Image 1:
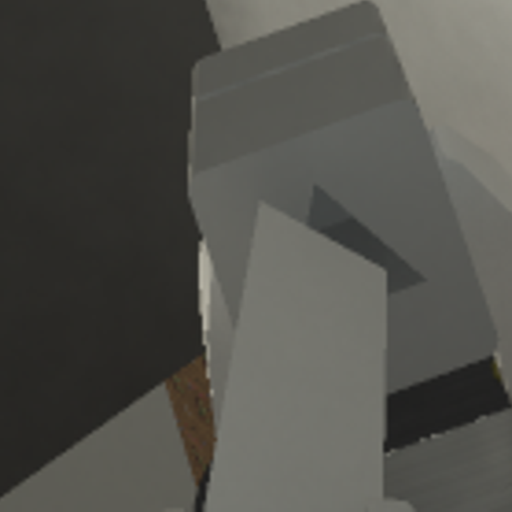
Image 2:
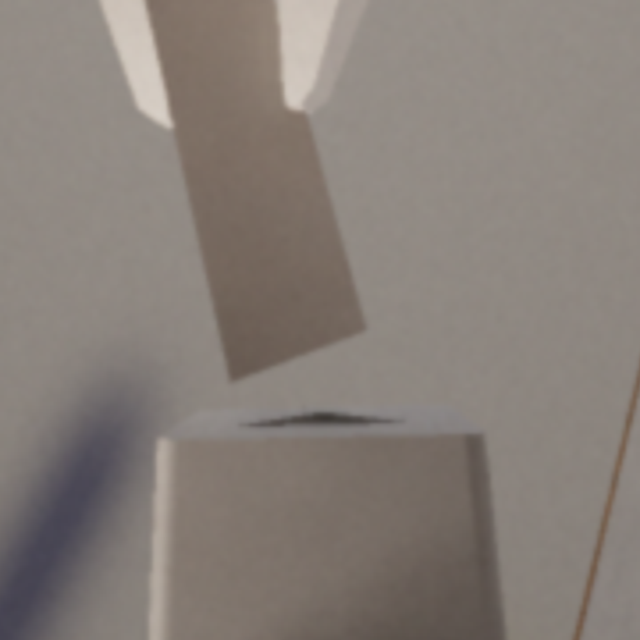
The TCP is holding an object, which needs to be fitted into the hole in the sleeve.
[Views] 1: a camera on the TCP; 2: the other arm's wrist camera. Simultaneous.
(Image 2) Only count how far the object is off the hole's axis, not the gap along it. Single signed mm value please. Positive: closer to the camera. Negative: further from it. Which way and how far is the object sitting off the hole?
-6.2

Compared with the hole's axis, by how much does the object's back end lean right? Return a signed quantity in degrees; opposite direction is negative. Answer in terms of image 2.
-15

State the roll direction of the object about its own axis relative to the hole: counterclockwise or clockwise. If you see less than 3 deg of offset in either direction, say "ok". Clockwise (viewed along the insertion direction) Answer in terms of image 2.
Counterclockwise

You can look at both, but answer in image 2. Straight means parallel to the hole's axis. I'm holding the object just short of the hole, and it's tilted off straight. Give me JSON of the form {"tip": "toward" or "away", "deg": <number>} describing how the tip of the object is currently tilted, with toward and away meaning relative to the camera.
{"tip": "away", "deg": 8}

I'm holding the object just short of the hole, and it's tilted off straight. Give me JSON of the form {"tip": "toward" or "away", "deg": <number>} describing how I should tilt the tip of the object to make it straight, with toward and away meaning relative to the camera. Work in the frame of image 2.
{"tip": "toward", "deg": 8}
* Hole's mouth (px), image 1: (343, 265)
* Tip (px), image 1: (305, 263)
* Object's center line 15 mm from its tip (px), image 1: (291, 388)
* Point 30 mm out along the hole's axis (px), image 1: (383, 478)
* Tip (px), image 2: (290, 351)
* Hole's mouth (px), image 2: (322, 420)
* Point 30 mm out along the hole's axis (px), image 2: (313, 137)
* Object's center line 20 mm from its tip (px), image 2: (248, 179)
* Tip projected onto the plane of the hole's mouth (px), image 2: (292, 415)
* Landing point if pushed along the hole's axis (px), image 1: (300, 229)
